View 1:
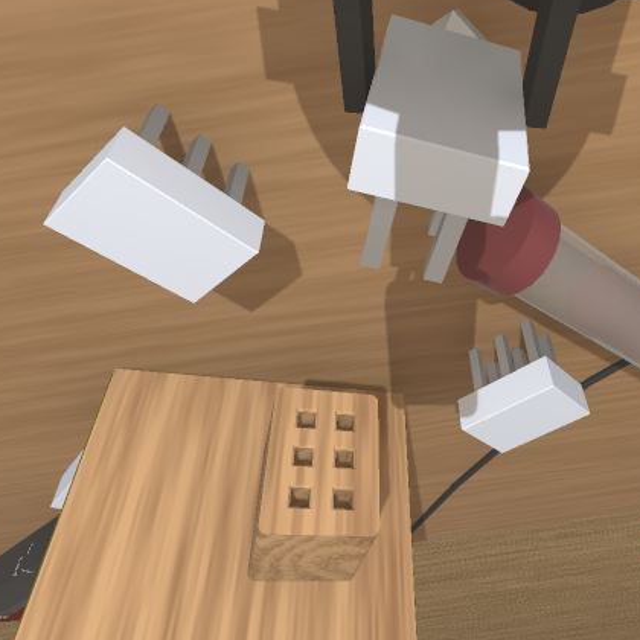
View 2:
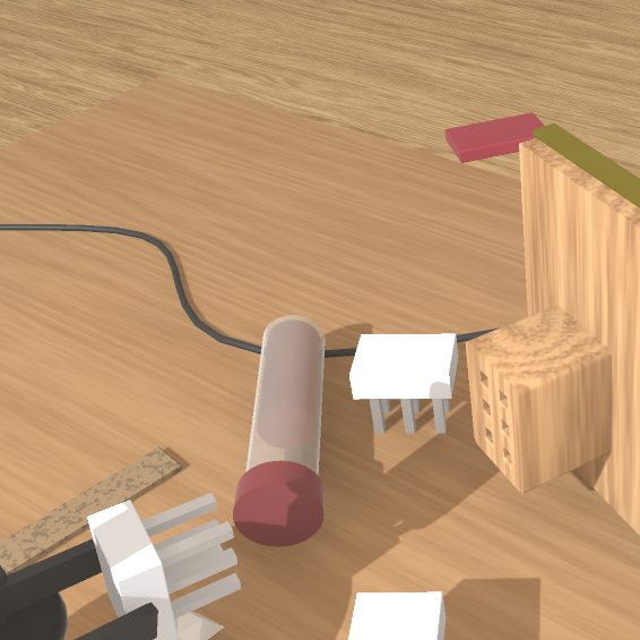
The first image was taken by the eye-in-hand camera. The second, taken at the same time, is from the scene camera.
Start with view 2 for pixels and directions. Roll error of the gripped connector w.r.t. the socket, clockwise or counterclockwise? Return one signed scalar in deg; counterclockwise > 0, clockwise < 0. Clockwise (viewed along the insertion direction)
-8

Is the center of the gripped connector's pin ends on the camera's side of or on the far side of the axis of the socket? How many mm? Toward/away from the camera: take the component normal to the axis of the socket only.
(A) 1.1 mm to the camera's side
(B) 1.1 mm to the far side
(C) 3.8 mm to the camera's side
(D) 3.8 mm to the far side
D

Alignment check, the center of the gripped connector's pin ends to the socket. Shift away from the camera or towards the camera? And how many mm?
towards, 3.8 mm

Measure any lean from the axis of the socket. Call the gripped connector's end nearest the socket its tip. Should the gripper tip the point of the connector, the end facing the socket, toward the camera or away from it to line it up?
Toward the camera

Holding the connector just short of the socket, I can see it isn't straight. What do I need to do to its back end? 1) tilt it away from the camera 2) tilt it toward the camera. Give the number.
1
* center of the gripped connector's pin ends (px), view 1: [408, 224]
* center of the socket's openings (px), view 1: [324, 456]
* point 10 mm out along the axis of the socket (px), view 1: [330, 439]
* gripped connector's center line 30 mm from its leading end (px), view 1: [447, 97]
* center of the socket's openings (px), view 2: [494, 418]
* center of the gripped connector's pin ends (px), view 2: [226, 541]
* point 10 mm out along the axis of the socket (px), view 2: [467, 430]
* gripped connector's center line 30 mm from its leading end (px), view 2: [123, 585]
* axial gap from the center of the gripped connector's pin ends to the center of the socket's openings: 90.3 mm
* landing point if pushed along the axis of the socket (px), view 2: [492, 423]
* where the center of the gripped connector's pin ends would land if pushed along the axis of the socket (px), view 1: [331, 445]
